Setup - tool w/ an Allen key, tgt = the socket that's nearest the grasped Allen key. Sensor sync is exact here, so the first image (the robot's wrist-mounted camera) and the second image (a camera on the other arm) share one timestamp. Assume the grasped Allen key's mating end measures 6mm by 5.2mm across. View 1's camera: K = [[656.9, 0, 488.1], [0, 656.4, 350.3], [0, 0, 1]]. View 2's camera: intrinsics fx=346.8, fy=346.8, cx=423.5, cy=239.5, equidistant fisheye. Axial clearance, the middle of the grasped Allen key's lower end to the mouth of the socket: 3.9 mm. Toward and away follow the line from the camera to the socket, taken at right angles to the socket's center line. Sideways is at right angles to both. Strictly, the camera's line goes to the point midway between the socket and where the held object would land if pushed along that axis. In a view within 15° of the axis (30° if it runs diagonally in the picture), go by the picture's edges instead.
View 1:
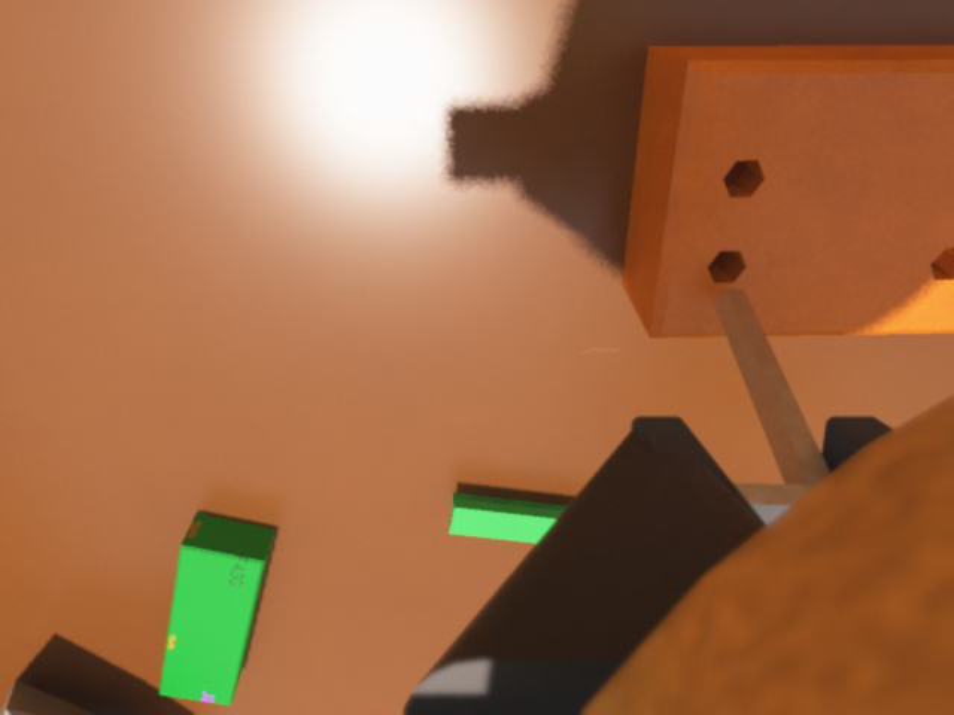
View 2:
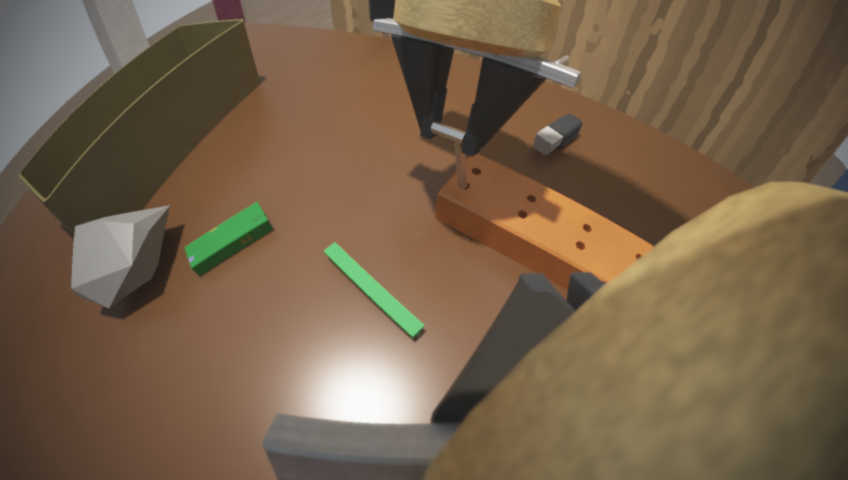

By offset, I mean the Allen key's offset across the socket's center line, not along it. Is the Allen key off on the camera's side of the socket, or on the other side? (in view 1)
the other side
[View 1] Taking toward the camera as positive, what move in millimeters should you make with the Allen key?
3.1 mm
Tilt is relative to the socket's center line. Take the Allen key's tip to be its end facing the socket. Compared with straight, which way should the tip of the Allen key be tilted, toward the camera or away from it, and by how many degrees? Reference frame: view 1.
Away from the camera, 5°
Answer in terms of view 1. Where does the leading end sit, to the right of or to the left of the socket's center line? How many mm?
3.1 mm left
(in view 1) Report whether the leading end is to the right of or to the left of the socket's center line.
left
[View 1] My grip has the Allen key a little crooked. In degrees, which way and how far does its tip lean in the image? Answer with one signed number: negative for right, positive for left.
-10°
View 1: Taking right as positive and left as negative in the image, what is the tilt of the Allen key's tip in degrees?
10°
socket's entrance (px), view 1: (727, 267)
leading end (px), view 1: (730, 300)
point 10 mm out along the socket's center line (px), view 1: (749, 291)
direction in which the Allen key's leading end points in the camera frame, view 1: [0.03, -0.64, 0.76]
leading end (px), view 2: (462, 185)
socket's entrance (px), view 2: (465, 185)
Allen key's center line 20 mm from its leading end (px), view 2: (461, 164)
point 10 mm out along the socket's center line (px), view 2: (467, 173)
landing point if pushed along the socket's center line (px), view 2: (461, 189)
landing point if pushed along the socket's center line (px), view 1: (722, 290)
